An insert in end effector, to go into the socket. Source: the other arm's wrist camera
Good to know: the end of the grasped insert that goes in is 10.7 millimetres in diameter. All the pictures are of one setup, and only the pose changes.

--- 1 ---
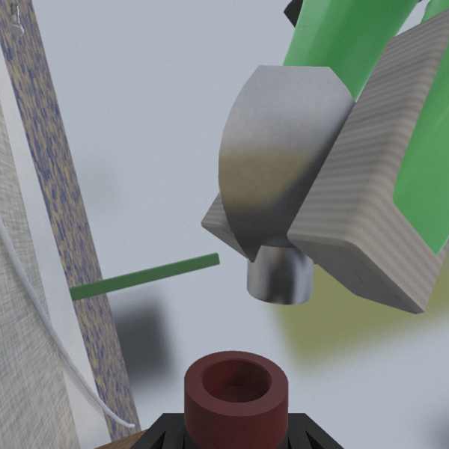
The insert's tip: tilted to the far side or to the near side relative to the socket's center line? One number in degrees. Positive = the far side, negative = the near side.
3
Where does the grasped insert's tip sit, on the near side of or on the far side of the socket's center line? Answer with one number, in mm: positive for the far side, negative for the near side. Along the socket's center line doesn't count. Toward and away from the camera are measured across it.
-0.8
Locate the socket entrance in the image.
(235, 377)
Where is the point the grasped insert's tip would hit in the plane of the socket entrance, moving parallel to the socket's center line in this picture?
(277, 384)
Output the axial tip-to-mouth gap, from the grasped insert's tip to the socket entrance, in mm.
16.0 mm

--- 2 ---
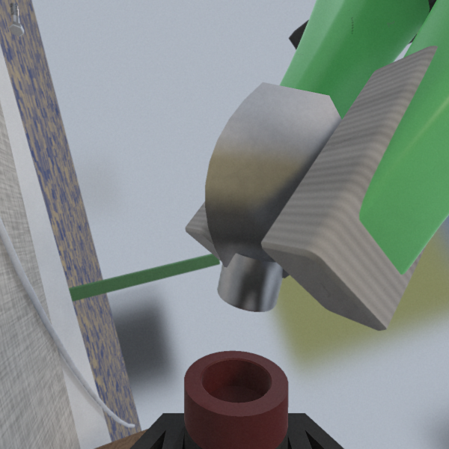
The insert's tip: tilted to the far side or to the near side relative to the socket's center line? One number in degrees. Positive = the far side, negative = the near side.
5
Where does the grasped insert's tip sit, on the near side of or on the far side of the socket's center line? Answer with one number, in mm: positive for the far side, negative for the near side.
1.3
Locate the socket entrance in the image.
(235, 377)
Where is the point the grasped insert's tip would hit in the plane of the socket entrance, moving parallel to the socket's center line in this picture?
(245, 373)
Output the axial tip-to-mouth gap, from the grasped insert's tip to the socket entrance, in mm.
14.1 mm

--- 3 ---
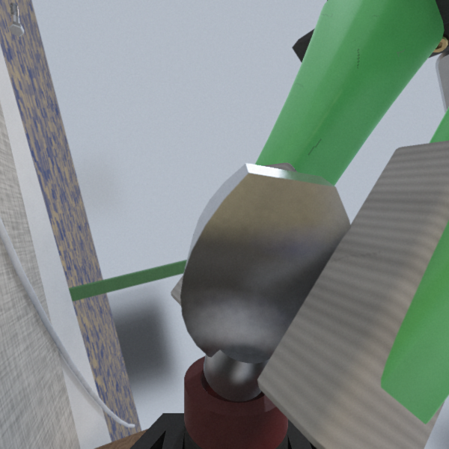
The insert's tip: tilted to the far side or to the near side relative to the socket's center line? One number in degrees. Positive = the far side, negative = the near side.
19
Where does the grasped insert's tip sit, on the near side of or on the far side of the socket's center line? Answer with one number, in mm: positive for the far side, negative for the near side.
-1.7
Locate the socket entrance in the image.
(235, 377)
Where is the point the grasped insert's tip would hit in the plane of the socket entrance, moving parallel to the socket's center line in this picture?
(233, 383)
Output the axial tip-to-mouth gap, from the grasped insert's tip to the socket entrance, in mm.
2.1 mm

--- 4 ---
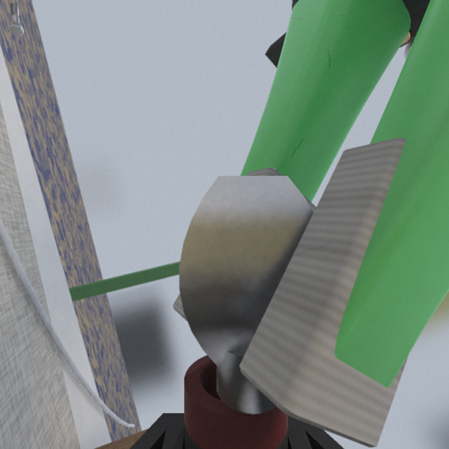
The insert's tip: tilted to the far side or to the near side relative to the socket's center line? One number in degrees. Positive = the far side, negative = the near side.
0
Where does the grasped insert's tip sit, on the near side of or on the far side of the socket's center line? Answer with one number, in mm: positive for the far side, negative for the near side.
-3.6
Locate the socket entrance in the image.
(235, 377)
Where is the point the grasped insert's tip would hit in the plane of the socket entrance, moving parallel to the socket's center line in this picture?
(249, 391)
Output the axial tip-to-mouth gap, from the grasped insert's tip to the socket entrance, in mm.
0.1 mm

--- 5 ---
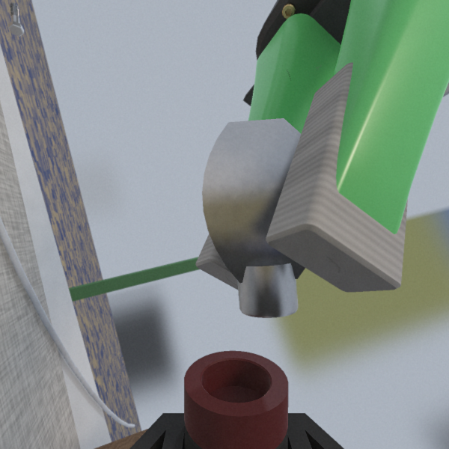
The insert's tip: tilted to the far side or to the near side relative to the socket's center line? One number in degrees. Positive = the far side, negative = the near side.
-5
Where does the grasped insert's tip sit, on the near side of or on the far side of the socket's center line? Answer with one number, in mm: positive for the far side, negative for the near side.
3.7
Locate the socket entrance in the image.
(235, 377)
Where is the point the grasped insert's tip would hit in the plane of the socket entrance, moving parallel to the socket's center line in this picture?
(267, 368)
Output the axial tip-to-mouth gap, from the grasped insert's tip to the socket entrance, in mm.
11.3 mm
